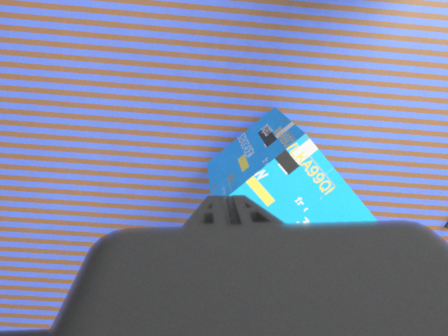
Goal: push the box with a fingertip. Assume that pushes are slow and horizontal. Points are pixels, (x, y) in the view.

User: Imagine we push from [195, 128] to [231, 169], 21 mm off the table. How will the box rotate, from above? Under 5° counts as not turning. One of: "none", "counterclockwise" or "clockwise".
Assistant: counterclockwise
